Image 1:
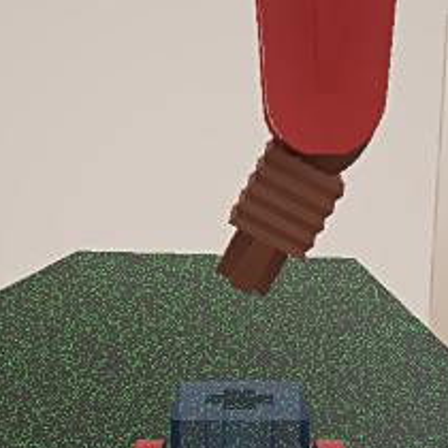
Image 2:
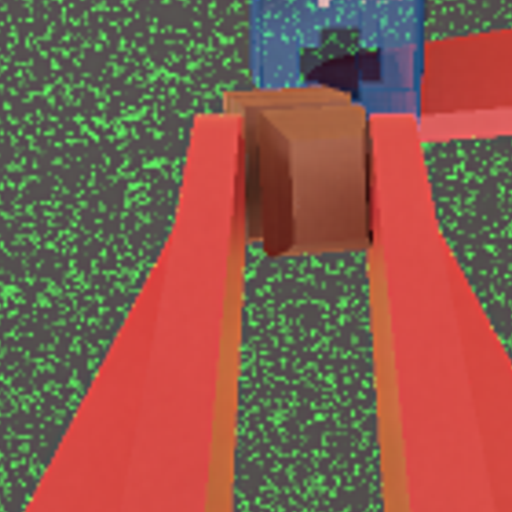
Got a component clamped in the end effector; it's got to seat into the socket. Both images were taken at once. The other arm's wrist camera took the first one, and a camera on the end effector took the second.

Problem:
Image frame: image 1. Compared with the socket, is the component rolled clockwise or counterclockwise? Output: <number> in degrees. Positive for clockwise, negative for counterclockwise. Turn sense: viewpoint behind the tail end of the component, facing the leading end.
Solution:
0
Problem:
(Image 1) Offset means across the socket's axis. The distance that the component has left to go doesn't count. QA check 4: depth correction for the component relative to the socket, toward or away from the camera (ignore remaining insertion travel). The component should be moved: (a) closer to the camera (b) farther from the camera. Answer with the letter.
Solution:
a
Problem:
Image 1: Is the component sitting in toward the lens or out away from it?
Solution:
out
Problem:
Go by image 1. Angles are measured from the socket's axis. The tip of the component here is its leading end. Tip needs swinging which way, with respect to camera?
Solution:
Toward the camera.
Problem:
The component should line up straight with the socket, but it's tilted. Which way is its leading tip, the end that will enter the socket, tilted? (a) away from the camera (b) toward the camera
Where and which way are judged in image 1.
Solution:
a
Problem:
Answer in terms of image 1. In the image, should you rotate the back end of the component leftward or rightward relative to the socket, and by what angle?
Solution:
Leftward, 28°
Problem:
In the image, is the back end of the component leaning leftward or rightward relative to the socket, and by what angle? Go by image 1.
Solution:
Rightward, 28°
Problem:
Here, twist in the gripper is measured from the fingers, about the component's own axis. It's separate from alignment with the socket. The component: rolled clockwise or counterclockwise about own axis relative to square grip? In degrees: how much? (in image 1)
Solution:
Counterclockwise, 2 deg
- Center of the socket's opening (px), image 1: [239, 399]
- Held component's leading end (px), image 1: [240, 281]
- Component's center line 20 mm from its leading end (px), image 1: [302, 169]
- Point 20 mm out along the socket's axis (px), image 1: [239, 266]
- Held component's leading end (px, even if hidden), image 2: [266, 144]
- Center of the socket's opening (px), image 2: [340, 65]
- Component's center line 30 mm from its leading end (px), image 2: [316, 181]
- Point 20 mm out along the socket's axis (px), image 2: [346, 164]
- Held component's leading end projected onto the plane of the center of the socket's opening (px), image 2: [269, 64]
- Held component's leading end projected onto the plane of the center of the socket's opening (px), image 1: [240, 383]
